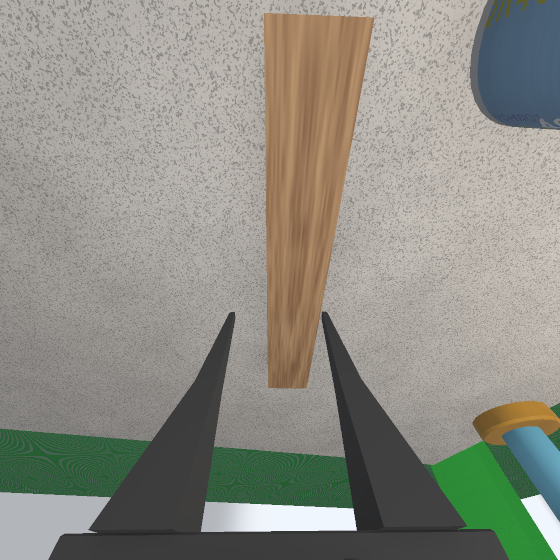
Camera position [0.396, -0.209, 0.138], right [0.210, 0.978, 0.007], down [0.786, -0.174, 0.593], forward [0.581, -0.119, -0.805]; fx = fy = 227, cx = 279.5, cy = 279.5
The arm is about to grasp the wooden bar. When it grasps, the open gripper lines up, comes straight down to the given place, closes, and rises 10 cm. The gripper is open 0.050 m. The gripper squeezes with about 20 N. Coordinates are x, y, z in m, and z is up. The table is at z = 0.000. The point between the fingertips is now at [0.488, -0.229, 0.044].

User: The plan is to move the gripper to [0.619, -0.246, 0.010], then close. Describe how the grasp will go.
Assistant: It's held firmly, and lifts cleanly.

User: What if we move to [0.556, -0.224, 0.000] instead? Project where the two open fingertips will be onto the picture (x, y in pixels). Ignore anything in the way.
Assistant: [272, 331] and [327, 331]

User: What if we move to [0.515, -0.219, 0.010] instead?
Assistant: [266, 304] and [331, 304]

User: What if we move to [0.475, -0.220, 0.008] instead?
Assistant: [250, 259] and [325, 259]

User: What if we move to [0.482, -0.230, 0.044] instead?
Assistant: [230, 307] and [318, 307]
